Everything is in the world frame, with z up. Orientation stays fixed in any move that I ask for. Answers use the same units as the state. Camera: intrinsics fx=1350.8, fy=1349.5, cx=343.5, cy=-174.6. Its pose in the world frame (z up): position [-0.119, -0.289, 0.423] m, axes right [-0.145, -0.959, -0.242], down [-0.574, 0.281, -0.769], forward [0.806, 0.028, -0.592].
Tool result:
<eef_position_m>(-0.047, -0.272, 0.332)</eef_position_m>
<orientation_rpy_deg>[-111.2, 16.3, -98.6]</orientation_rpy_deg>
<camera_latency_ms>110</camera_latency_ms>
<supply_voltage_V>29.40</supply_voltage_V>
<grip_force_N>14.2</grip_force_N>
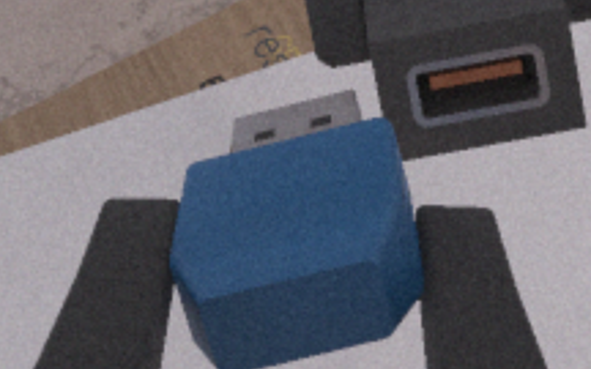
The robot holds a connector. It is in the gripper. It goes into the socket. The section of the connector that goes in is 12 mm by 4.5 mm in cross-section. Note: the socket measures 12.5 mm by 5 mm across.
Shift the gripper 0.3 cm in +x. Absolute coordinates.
(-0.044, -0.272, 0.332)
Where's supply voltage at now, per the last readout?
29.40 V
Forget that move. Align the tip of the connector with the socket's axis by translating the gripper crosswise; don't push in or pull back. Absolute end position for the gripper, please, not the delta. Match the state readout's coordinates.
(-0.049, -0.290, 0.327)
